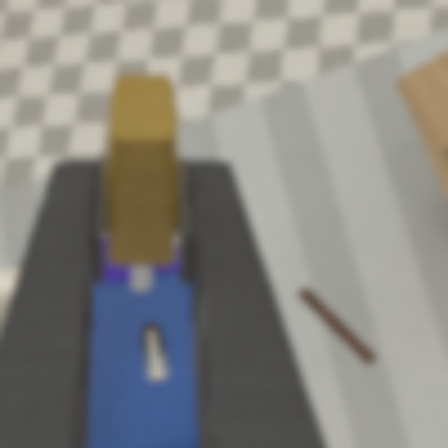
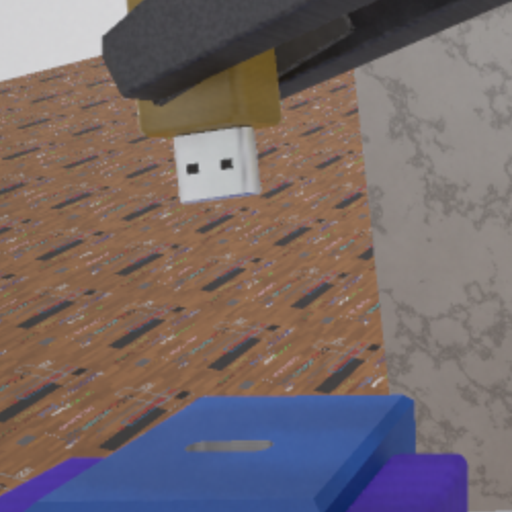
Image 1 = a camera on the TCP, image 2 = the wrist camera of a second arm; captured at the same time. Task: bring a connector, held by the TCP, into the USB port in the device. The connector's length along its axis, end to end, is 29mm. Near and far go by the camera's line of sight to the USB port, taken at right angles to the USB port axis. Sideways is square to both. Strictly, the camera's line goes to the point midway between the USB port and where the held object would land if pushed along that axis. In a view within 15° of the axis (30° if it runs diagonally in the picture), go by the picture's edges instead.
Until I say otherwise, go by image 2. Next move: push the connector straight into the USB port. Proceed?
No. Swing the connector's back end 4.1 degrees right and 7.2 degrees closer to the camera, pivoting on its tip. Roll it 7.7 degrees counterclockwise, as seen from its back end. Then push it straight in.

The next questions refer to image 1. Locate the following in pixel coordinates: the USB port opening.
(154, 351)

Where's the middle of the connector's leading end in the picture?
(141, 263)

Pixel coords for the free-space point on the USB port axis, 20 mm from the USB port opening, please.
(145, 283)

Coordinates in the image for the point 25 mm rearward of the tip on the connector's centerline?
(142, 128)

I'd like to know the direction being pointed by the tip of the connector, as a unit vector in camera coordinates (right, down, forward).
[-0.01, 0.65, 0.76]

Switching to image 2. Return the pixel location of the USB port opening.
(229, 446)

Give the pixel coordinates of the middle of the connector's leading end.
(221, 199)

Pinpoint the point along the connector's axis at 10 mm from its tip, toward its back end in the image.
(210, 101)

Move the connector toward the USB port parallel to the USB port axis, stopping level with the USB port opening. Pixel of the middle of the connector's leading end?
(228, 446)

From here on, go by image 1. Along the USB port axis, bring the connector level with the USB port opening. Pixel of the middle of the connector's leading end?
(152, 351)
